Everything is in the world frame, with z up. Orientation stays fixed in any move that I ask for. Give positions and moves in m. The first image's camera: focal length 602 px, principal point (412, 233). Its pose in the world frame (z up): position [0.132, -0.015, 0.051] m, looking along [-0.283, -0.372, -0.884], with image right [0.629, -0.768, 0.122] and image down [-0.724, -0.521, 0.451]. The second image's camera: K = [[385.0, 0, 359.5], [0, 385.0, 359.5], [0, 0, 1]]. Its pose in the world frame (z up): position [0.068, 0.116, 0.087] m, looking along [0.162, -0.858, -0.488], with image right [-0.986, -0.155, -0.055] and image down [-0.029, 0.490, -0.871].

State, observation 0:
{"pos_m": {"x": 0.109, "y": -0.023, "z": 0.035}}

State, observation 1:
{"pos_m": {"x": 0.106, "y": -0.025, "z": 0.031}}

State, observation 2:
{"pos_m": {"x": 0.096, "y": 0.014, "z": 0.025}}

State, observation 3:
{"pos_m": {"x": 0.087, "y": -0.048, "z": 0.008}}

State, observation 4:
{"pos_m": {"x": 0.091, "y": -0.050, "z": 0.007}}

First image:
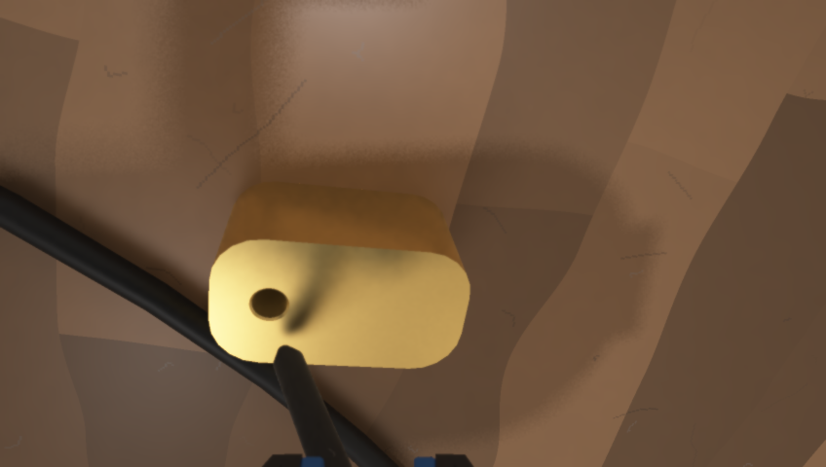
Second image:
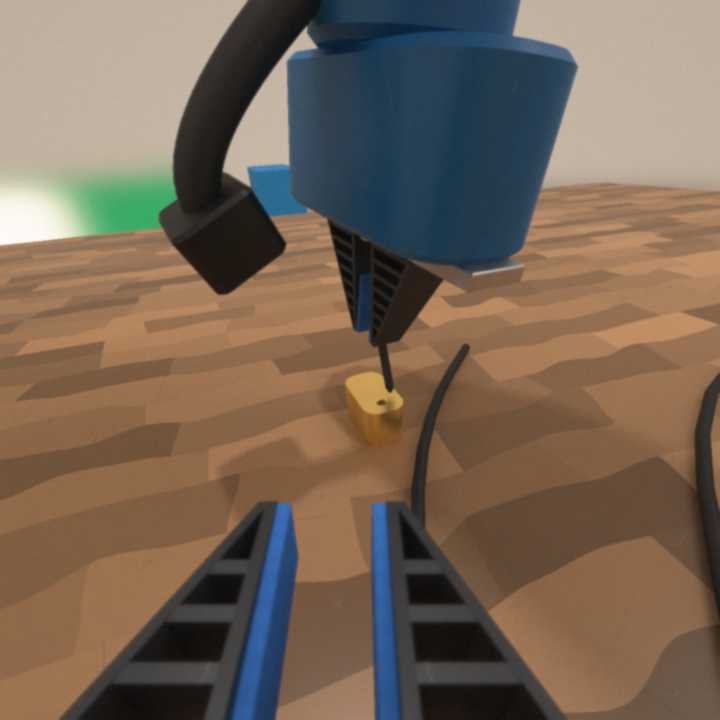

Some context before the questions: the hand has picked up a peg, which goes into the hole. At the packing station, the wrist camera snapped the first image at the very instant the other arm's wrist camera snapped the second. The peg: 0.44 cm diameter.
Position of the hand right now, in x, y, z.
{"x": 0.091, "y": -0.050, "z": 0.007}

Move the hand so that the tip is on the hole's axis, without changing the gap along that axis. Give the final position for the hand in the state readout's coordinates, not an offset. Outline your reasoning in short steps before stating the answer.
Now at {"x": 0.091, "y": -0.050, "z": 0.007}
Move by {"x": 0.004, "y": 0.005, "z": 0.000}
x: 0.091 + 0.004 = 0.095
y: -0.050 + 0.005 = -0.045
z: 0.007 + 0.000 = 0.007
Answer: {"x": 0.095, "y": -0.045, "z": 0.007}
